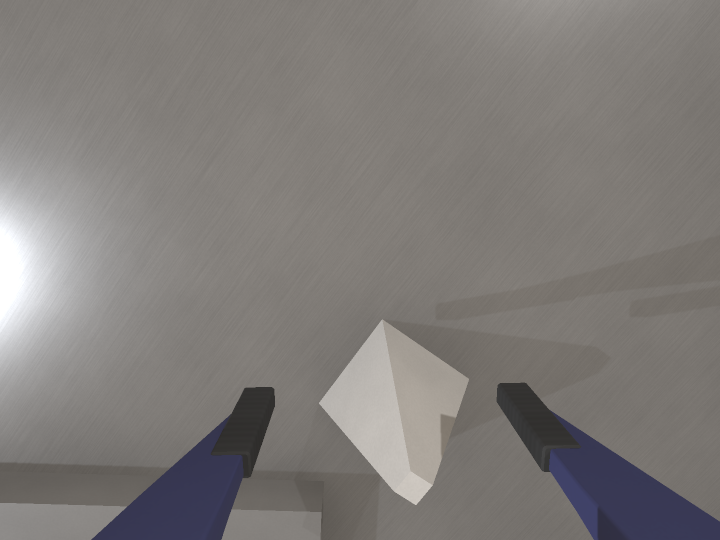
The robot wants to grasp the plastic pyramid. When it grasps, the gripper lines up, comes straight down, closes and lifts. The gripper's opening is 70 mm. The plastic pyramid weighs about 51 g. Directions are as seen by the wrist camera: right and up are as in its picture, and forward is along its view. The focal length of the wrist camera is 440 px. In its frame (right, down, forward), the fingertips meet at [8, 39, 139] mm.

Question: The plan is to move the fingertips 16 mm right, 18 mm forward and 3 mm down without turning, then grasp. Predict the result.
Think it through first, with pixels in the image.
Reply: Open fingertips: [328, 389] and [524, 386]
Their height above the table: 34 mm
Way in: clear.
The fingers overlap it by 4 mm from their tips.
They meet a corner or a slope.
That's too steep for friction to hold.
Answer: It slips out as the fingers close.
